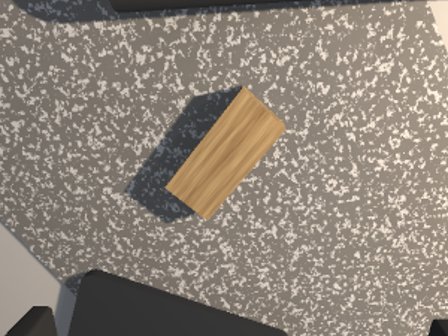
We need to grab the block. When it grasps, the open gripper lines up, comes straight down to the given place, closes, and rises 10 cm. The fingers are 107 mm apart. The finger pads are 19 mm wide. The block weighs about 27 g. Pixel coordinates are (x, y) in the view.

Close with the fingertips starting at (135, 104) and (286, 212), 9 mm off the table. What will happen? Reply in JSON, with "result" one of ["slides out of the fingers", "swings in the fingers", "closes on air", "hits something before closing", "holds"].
{"result": "holds"}
